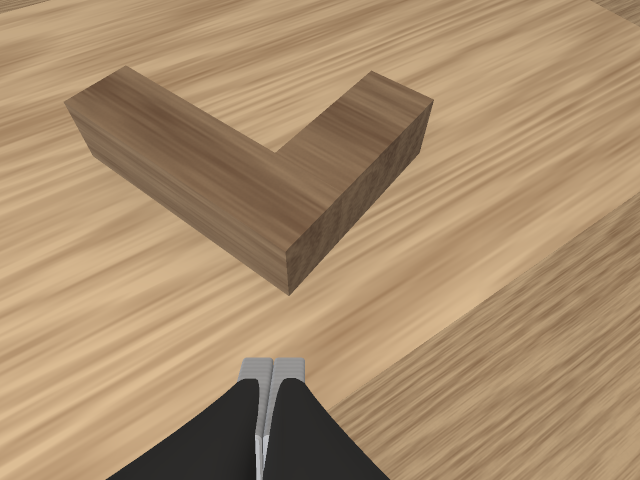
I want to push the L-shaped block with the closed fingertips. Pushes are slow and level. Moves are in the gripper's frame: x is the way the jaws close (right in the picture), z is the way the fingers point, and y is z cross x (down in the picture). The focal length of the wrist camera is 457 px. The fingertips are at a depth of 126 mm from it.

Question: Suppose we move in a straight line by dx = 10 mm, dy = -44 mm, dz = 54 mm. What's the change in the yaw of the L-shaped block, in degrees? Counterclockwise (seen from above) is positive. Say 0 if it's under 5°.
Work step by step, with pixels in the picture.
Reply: The push goes from (274, 380) to (310, 188).
In the picture, it goes mostly up.
The center of mass is at (257, 165).
The push's line passes right of the center of mass.
Pushing up, right of the center of mass, turns it counterclockwise.
Answer: 20

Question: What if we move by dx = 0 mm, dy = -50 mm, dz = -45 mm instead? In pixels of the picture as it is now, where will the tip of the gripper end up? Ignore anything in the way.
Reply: (245, 261)

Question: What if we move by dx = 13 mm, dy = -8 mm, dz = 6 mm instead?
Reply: (321, 342)
